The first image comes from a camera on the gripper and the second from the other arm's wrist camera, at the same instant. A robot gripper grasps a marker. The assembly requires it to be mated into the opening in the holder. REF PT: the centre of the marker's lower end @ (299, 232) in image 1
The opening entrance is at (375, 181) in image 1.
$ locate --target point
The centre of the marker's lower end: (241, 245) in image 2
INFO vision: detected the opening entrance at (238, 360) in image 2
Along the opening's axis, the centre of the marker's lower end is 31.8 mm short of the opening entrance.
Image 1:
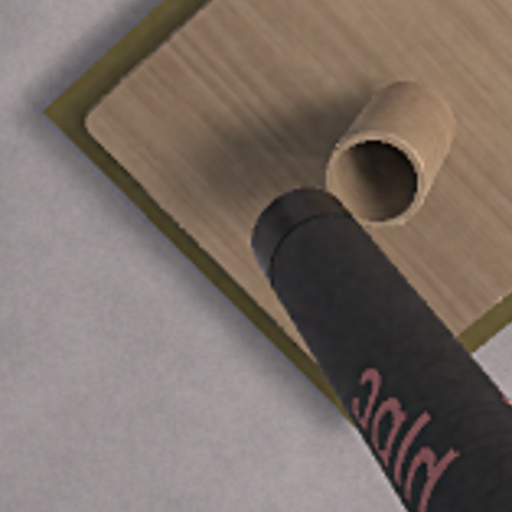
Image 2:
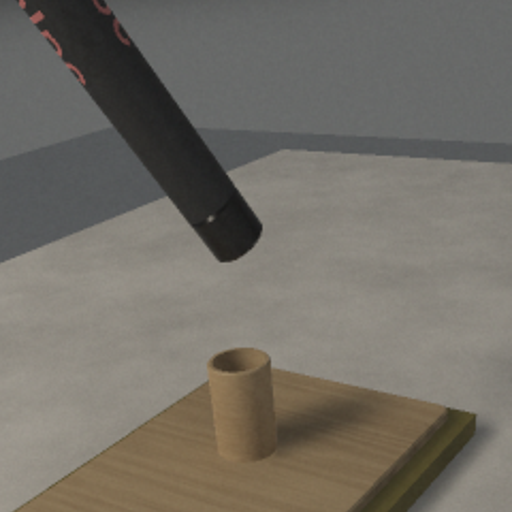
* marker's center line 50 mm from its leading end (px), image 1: (420, 399)
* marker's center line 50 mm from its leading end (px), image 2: (101, 55)
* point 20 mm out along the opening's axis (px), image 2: (230, 287)
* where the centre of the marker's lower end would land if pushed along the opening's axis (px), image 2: (253, 366)
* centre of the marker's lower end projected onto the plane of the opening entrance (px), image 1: (356, 150)
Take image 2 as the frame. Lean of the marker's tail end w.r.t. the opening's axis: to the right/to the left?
left
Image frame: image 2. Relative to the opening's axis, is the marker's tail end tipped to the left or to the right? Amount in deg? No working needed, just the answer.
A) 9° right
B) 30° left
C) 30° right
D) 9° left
B
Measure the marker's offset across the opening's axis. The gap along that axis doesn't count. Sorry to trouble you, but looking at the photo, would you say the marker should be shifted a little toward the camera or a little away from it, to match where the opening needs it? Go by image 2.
away
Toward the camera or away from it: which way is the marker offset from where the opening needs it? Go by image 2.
Toward
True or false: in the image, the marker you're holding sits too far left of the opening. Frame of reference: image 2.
False
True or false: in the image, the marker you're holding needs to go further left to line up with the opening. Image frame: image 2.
True
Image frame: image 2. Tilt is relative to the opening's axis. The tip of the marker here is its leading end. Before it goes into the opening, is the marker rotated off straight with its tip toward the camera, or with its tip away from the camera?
It's rotated with its tip away from the camera.
